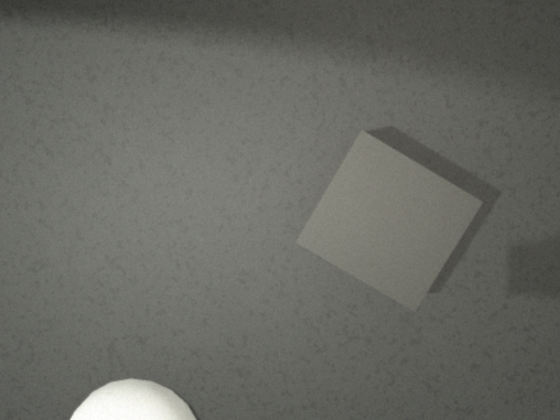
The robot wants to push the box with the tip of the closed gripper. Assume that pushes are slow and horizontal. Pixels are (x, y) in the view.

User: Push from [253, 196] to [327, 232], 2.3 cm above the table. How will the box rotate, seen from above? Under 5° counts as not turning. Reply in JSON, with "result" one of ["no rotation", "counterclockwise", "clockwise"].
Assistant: {"result": "counterclockwise"}
